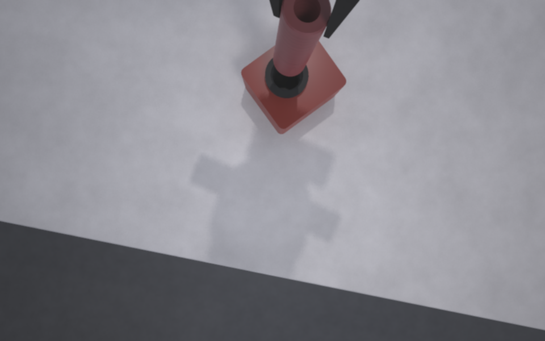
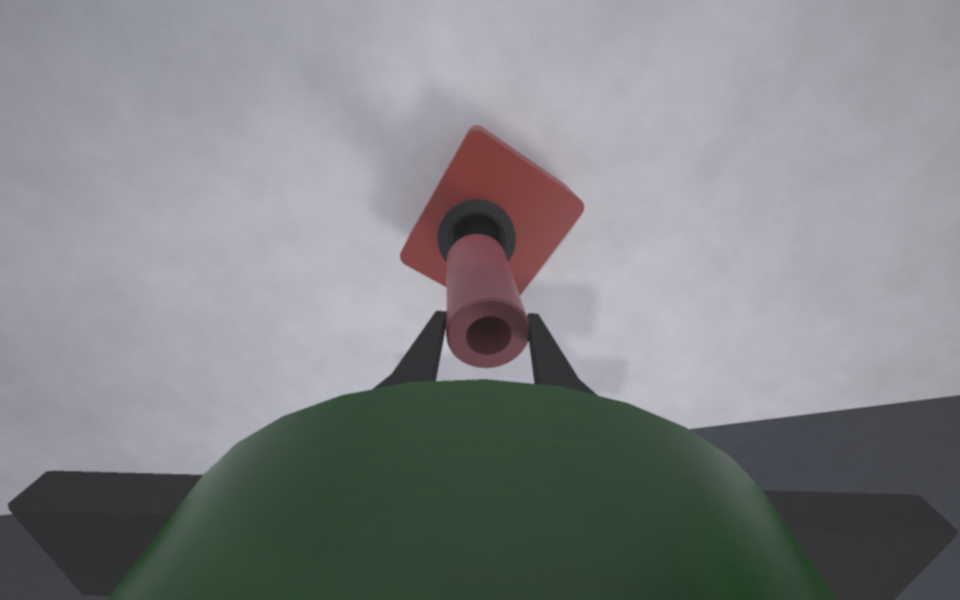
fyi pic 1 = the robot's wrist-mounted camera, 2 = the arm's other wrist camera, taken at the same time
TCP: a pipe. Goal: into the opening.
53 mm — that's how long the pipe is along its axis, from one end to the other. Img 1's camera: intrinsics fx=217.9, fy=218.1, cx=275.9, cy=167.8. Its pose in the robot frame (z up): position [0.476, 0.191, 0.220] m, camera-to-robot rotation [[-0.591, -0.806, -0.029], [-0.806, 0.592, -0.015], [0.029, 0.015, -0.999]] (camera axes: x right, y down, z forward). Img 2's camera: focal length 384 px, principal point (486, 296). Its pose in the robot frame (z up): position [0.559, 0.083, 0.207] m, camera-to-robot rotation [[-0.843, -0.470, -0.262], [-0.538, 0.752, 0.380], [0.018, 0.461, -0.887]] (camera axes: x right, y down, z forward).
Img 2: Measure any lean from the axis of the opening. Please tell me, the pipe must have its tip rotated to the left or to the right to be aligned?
To the right.

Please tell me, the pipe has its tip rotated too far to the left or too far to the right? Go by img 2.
Too far to the left.

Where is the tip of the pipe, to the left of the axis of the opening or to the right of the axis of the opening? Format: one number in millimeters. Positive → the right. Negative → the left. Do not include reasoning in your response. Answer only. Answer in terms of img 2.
0.0
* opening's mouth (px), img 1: (286, 74)
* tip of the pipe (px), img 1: (289, 59)
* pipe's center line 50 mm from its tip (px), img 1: (305, 13)
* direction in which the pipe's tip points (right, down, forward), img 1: [-0.09, -0.05, 0.99]
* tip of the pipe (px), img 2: (476, 262)
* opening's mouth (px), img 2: (476, 240)
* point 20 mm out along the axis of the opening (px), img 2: (476, 256)
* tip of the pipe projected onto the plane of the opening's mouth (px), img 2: (476, 240)
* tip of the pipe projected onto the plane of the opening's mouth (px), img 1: (286, 74)
